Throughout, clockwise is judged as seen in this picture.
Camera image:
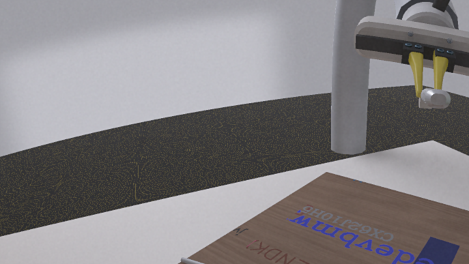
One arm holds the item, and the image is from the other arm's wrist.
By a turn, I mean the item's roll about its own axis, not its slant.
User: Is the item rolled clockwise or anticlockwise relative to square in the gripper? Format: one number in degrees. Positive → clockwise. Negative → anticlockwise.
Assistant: -6

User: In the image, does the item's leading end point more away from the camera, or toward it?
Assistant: Toward
